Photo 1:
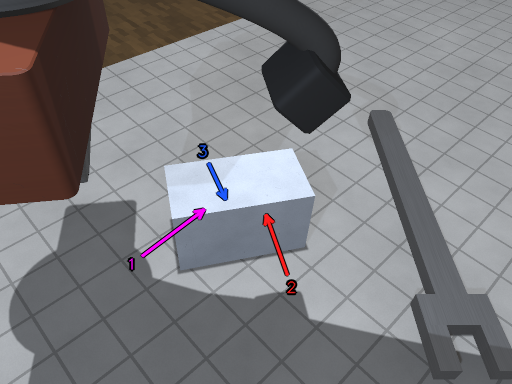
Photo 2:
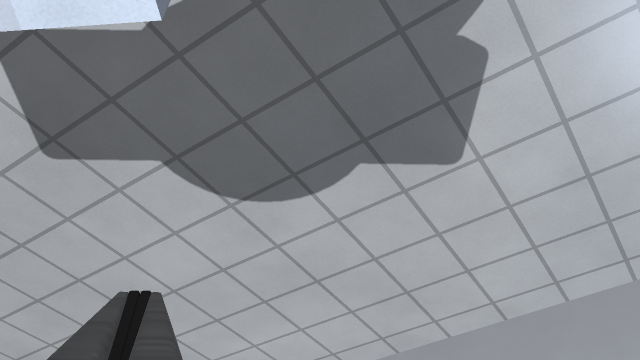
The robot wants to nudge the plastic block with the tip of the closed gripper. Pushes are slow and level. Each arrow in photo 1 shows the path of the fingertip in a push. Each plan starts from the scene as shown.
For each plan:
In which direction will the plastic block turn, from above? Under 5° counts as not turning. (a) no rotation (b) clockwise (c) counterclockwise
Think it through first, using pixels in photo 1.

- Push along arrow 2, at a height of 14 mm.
Center of mass: (237, 208)
Path: (287, 274) to (266, 215)
Looking along the push, its line passes 23 mm right of the center of mass.
Pushing on the right turns it counterclockwise.
Answer: c

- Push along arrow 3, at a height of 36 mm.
Center of mass: (237, 208)
Path: (208, 163) to (225, 198)
Looking along the push, its line passes 7 mm right of the center of mass.
Pushing on the right turns it counterclockwise.
Answer: c
